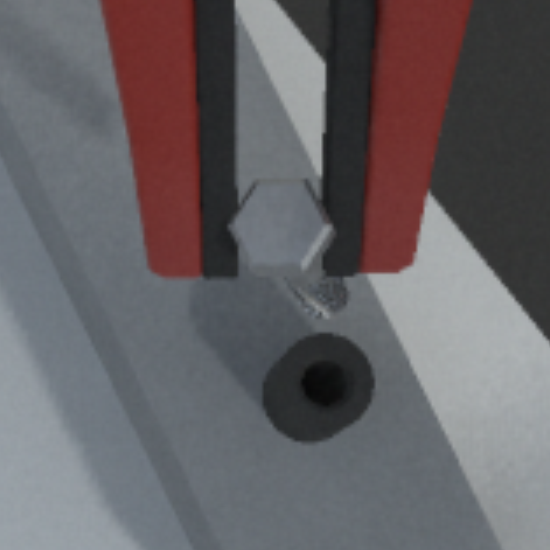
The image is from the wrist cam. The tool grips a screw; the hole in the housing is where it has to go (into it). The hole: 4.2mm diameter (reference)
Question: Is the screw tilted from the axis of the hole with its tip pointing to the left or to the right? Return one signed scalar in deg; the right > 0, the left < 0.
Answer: +17

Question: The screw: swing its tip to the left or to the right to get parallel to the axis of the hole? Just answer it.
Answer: Left

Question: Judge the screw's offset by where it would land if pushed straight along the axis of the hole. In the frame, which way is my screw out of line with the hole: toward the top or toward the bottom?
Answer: top

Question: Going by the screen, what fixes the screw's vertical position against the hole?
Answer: Bring it lower

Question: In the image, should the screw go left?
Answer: No

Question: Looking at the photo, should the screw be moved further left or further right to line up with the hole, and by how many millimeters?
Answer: Further right, 2.3 mm
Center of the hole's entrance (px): (325, 382)
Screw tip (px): (325, 295)
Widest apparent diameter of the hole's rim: 46 px
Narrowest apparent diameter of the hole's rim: 45 px
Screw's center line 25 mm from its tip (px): (286, 235)
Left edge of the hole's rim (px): (302, 381)
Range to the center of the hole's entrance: 15.7 cm
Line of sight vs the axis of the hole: 13°
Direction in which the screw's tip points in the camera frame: [0.16, 0.03, 0.99]
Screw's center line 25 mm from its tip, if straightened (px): (390, 225)
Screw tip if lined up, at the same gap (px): (352, 360)
